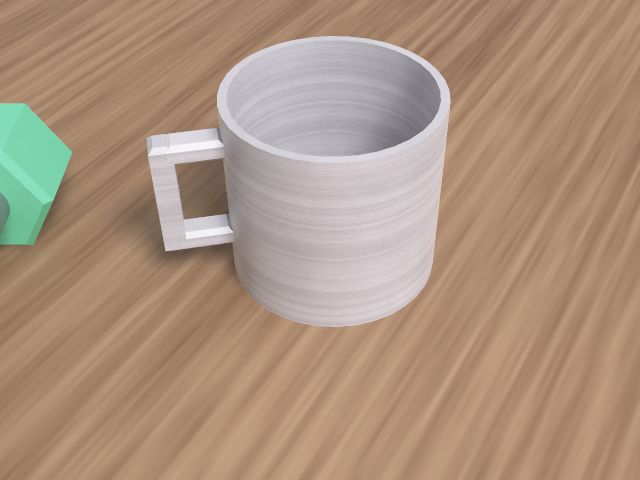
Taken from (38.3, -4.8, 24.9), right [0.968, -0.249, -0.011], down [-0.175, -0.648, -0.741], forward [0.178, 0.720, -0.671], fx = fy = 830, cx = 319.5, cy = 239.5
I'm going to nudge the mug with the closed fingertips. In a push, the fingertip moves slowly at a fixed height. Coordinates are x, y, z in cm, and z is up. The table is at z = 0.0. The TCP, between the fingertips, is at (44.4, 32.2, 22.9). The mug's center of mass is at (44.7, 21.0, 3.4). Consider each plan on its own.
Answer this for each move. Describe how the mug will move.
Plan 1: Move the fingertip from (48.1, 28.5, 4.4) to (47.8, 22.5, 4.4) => It slides, and turns clockwise by about 20° (seen from above).
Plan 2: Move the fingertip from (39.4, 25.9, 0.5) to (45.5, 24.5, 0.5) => It slides, and turns clockwise by about 25° (seen from above).
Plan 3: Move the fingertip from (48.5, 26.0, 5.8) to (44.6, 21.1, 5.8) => It slides along with almost no turn.
